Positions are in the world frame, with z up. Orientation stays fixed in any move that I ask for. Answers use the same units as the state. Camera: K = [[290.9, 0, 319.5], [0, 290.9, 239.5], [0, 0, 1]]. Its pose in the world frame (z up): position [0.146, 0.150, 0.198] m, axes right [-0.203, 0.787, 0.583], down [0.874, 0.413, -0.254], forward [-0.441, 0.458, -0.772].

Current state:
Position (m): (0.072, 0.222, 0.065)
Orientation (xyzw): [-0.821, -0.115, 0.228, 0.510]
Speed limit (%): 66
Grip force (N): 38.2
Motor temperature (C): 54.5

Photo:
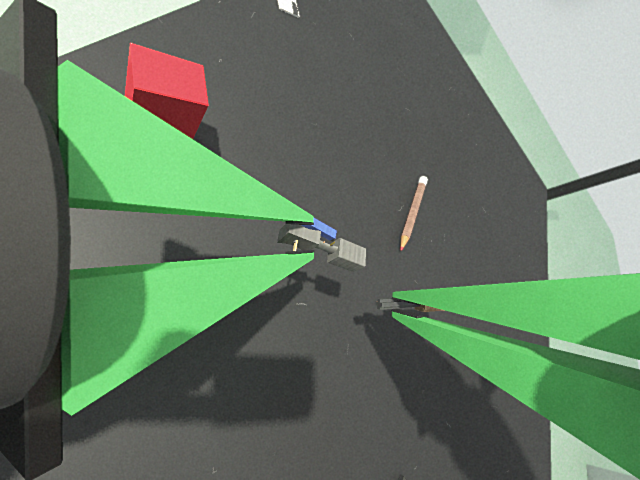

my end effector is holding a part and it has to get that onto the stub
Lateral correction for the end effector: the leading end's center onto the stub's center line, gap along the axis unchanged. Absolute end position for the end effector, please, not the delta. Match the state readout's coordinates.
(0.097, 0.233, 0.055)
